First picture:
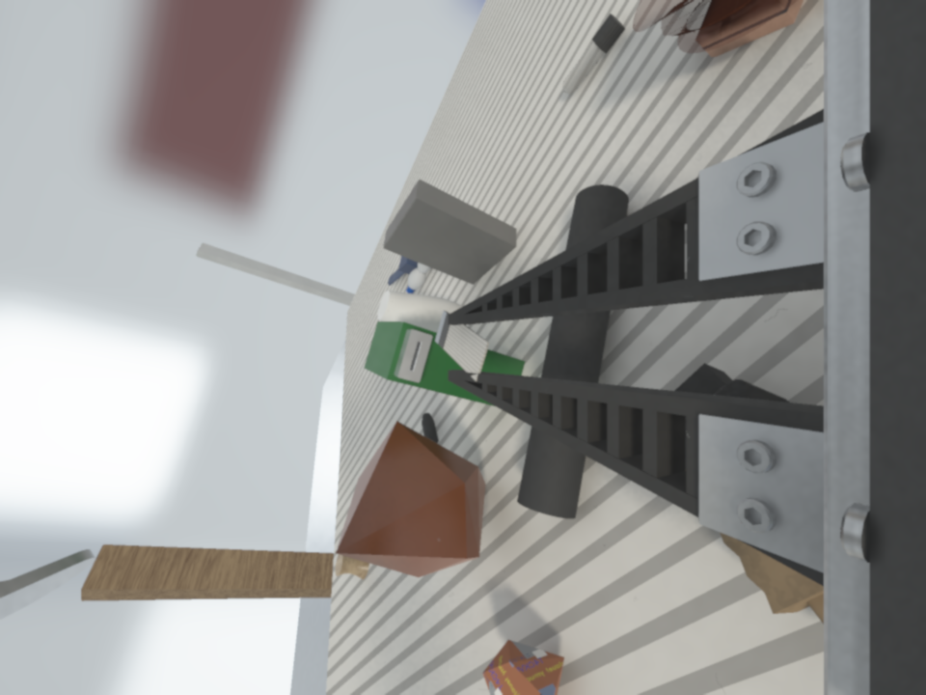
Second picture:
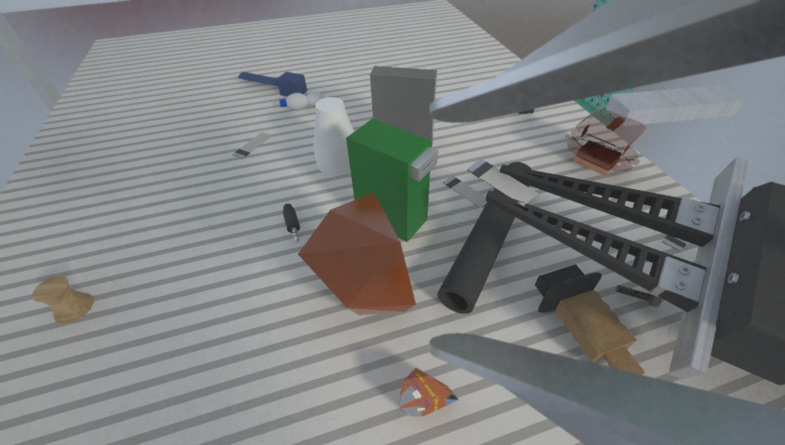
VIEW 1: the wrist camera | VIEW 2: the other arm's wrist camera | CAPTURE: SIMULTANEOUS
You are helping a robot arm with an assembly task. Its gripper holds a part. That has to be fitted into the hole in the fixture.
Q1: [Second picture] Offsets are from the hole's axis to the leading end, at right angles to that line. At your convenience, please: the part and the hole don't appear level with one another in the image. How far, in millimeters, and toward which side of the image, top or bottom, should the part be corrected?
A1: Toward the bottom, 11.0 mm

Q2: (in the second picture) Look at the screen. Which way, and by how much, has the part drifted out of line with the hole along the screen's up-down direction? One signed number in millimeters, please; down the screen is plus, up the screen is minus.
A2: -11.0 mm

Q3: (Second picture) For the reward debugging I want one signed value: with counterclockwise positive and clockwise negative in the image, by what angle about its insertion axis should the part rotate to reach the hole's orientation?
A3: -7°

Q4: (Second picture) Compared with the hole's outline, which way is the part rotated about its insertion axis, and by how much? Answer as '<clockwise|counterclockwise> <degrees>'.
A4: counterclockwise 7

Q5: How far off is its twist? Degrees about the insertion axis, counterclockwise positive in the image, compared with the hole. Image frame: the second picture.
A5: +7

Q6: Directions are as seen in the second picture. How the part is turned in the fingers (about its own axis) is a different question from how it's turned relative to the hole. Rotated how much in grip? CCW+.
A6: -10°

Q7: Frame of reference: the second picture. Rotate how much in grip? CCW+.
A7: +10°

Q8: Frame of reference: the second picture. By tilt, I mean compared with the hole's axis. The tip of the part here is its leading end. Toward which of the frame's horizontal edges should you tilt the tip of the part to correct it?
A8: Toward the bottom edge

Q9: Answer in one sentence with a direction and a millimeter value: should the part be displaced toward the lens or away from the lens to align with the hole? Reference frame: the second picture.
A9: It should be displaced 9.4 mm toward the lens.

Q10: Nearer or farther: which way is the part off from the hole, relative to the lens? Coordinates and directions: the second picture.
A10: Farther

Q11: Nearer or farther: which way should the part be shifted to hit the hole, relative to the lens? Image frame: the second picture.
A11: Nearer

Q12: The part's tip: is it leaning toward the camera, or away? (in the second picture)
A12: away

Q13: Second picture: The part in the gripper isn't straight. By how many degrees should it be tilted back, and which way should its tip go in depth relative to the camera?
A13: 12°, tip toward the camera

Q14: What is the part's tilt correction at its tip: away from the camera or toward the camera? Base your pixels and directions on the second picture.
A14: The tip needs 12° toward the camera.
